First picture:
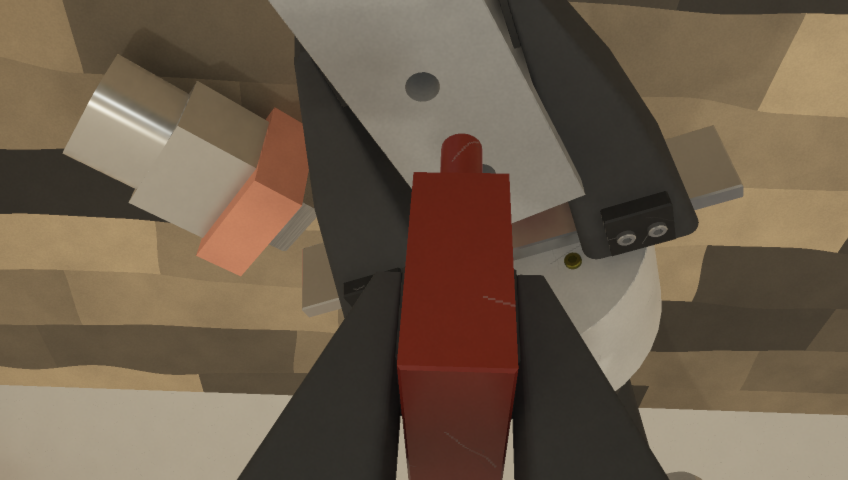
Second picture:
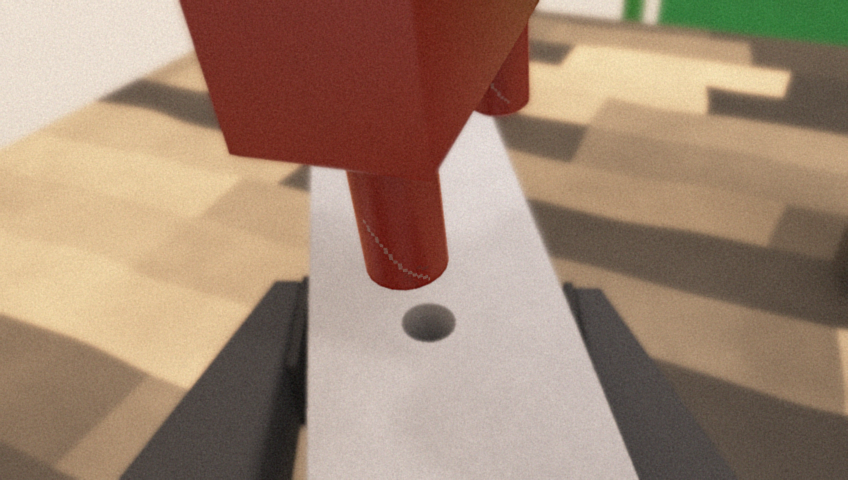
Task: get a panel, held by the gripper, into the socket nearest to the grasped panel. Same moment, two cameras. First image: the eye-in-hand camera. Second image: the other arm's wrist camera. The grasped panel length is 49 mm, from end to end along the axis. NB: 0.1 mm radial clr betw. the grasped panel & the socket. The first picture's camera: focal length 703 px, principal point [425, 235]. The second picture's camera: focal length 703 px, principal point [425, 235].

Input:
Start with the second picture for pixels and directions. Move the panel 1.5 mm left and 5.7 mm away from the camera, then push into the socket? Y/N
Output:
No. That move goes the wrong way. Swing the panel's back end 5° right, pivoting on its leading end. Turn it 27° counterclockwise, as seen from its back end. Shift the panel 1.5 mm left and 5.7 mm towards the camera. Then push it straight in.
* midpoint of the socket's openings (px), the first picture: [453, 134]
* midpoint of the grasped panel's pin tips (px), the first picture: [460, 204]
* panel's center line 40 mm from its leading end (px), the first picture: [456, 400]
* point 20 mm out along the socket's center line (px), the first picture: [459, 196]
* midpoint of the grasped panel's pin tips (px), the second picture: [460, 174]
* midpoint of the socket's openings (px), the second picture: [443, 407]
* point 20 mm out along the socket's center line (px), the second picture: [443, 279]
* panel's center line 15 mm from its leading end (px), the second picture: [446, 26]
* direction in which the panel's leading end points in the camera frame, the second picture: [0.10, 0.77, 0.62]
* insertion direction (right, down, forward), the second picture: [0.02, 0.78, 0.62]
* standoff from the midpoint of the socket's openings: 28.6 mm
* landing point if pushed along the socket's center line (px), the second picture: [456, 369]
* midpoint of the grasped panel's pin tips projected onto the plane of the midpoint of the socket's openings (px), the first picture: [451, 112]
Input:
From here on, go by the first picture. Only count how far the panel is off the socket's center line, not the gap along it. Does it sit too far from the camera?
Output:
No.
